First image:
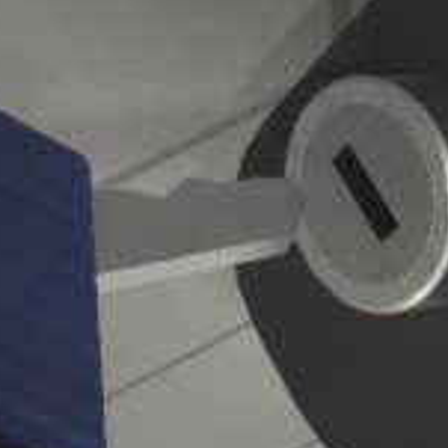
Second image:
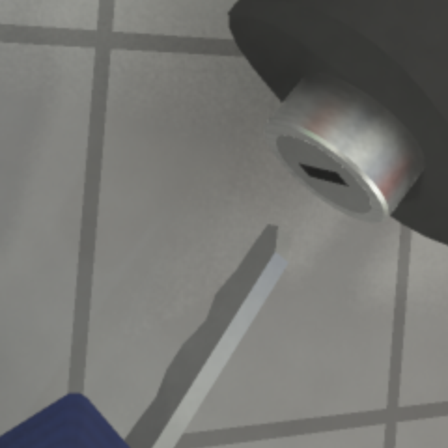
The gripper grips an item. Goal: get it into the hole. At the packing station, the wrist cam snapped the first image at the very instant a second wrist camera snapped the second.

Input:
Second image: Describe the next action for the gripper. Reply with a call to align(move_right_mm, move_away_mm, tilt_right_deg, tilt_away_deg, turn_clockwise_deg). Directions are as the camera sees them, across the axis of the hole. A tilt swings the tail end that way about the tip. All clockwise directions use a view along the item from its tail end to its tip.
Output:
align(0.0, 0.0, -5, -2, 6)
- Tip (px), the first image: (292, 198)
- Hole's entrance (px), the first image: (364, 192)
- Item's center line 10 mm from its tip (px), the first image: (193, 217)
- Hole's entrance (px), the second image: (323, 174)
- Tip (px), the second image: (279, 230)
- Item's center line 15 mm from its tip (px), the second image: (205, 347)
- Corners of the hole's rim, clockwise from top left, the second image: (297, 162), (337, 172), (349, 186), (309, 176)
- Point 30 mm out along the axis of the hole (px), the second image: (156, 389)
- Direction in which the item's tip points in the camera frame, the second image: [0.55, -0.77, 0.33]
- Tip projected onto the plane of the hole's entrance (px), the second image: (323, 174)
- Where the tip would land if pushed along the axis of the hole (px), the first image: (364, 192)
